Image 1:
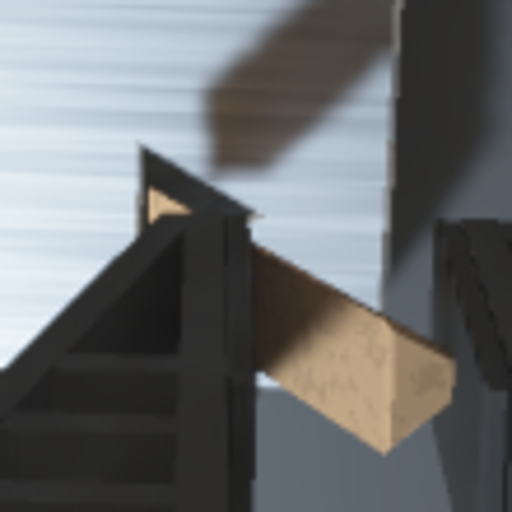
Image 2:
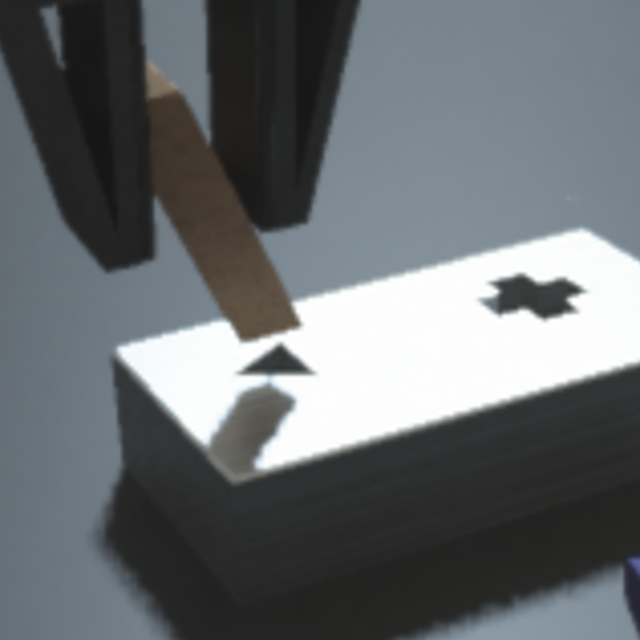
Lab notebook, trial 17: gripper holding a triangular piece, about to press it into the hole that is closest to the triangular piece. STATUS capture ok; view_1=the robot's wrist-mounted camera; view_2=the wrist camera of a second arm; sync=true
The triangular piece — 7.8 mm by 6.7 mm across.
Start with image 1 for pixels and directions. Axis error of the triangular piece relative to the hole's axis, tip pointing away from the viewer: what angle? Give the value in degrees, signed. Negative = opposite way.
+9
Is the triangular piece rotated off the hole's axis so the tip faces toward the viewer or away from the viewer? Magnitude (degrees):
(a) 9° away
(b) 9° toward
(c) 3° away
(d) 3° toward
a
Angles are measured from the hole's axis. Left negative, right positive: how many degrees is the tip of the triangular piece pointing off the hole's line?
-24°
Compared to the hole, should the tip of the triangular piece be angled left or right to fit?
Right.
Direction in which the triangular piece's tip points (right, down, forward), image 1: [-0.40, -0.10, 0.91]
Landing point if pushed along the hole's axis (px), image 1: x=180, y=212
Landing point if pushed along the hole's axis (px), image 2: x=276, y=364
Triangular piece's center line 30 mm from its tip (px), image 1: x=383, y=361
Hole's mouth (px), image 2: x=276, y=364
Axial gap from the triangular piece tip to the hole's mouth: 5 mm
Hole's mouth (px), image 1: x=179, y=212
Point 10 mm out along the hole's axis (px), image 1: x=175, y=268
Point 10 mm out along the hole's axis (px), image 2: x=272, y=283
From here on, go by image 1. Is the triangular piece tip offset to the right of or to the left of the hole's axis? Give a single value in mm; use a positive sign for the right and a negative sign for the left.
0
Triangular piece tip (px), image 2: x=274, y=324
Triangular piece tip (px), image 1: x=178, y=239
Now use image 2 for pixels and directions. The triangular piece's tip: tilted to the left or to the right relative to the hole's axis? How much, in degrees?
Right, 19°
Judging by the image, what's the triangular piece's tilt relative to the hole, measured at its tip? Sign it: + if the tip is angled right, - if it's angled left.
19°
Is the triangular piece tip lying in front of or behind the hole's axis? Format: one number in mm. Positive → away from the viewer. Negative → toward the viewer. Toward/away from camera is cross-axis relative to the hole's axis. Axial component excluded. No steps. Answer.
0
